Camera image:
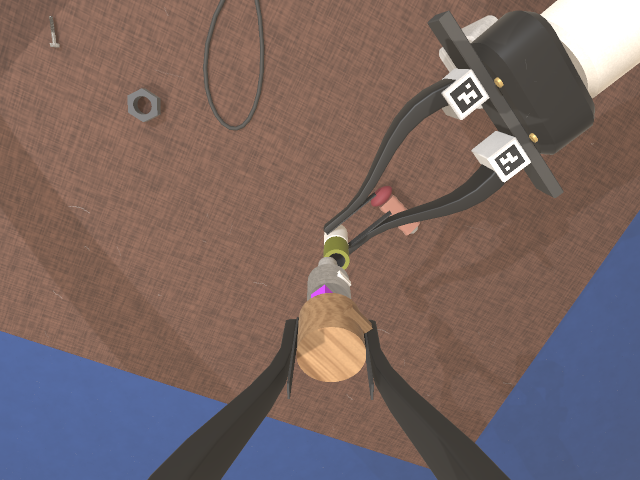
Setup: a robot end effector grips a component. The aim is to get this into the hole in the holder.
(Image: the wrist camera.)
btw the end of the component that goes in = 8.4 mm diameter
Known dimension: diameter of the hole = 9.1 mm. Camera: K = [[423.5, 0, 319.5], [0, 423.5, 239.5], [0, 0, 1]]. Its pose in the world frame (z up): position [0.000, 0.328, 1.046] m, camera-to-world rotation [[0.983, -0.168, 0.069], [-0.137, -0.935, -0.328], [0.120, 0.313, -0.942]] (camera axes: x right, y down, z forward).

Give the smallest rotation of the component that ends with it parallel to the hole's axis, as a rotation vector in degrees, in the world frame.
[1, -2, 0]
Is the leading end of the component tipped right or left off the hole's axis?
Left
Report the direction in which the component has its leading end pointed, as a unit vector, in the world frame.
[0.13, 0.11, -0.99]
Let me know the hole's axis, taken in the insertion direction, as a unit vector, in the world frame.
[0.16, 0.13, -0.98]
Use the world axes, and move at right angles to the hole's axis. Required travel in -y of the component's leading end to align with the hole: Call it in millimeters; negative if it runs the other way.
+17
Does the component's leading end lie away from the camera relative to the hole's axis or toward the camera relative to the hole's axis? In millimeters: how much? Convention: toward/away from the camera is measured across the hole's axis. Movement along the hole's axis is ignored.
Toward, 17 mm
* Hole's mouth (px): (336, 261)
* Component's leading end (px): (327, 264)
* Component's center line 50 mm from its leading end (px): (330, 337)
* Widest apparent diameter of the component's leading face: 18 px
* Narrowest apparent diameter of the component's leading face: 16 px
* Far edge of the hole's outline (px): (336, 268)
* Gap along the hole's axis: 33 mm
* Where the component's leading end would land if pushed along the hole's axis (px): (328, 232)
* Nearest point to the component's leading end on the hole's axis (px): (337, 296)
